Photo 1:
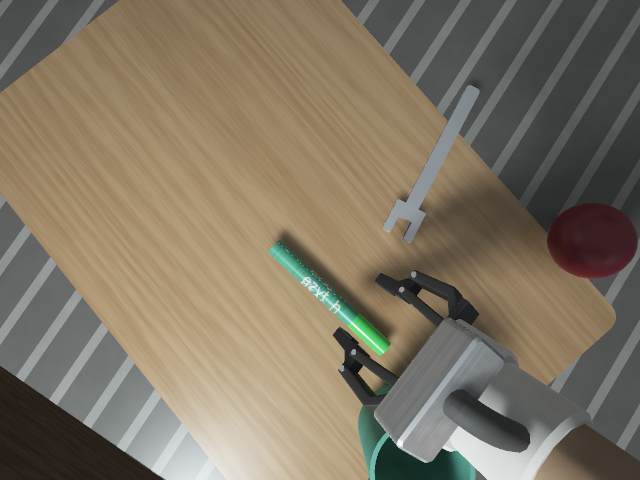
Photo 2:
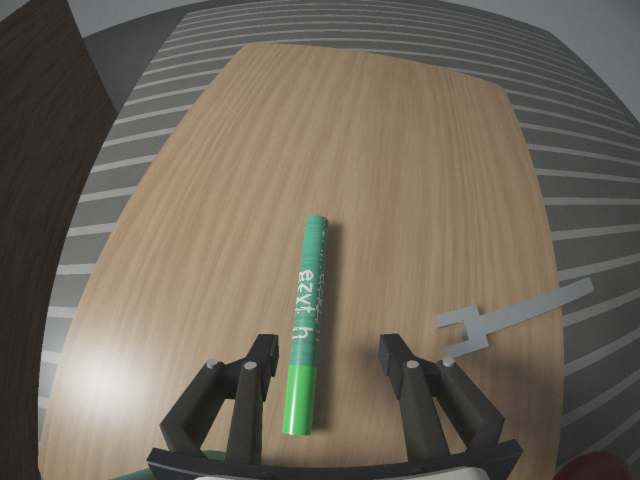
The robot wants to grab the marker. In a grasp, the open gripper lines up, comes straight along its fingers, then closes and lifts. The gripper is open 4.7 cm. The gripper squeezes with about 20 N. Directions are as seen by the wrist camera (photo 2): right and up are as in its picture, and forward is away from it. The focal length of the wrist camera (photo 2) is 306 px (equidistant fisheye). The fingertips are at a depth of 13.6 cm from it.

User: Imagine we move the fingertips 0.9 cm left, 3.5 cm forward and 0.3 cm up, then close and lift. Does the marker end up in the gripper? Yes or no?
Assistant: No
